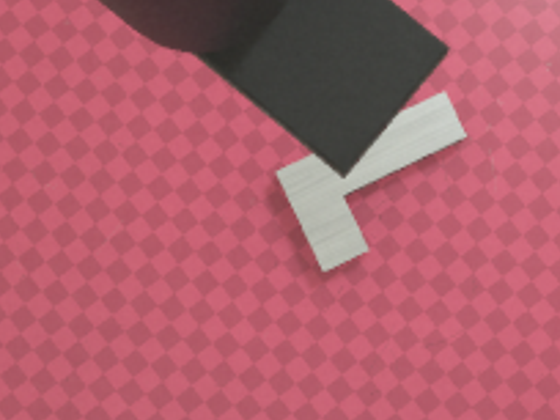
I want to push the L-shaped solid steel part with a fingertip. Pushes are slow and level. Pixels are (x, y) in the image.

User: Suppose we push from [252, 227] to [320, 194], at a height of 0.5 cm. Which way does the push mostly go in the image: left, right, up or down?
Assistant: right

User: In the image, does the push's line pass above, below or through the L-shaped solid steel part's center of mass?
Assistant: Through it

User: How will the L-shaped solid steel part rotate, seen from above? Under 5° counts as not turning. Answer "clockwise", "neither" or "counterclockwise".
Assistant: neither
